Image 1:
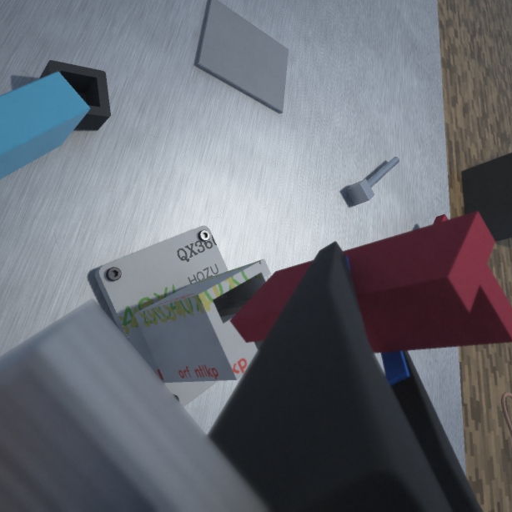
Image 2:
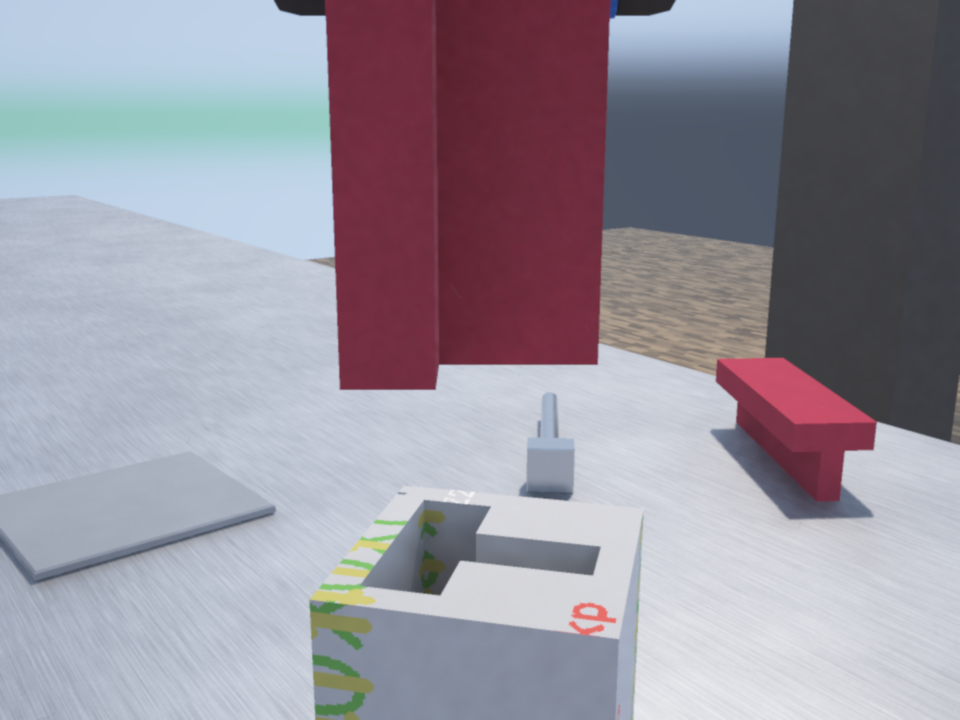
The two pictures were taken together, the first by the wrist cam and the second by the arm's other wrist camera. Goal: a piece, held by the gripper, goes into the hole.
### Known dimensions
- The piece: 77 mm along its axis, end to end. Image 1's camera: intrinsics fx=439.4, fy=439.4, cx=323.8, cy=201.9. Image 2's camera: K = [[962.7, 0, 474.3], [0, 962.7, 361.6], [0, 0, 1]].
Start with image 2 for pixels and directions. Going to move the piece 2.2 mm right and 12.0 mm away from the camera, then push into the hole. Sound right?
Not yet. Roll the piece 13.9° clockwise, as seen from its rear end. Then make that move, and guide it straight in.

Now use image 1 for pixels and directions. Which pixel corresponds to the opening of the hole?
(251, 315)

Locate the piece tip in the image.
(275, 323)

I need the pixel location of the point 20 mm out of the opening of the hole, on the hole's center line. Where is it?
(283, 308)

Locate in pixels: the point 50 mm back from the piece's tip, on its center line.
(393, 303)

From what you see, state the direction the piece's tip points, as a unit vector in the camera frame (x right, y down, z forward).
[-0.69, 0.29, 0.66]

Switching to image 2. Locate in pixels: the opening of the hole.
(493, 549)

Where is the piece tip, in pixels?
(474, 356)

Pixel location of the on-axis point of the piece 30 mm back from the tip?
(474, 61)

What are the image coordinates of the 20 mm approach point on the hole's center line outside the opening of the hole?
(494, 397)

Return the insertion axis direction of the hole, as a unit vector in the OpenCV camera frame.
[0.00, 0.97, 0.26]

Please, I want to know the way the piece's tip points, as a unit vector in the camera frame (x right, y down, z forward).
[0.00, 0.97, 0.26]

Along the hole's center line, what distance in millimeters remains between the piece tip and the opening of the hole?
28.3 mm

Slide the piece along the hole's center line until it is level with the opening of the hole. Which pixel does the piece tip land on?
(474, 595)

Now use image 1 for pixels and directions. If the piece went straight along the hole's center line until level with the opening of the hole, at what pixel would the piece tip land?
(229, 331)
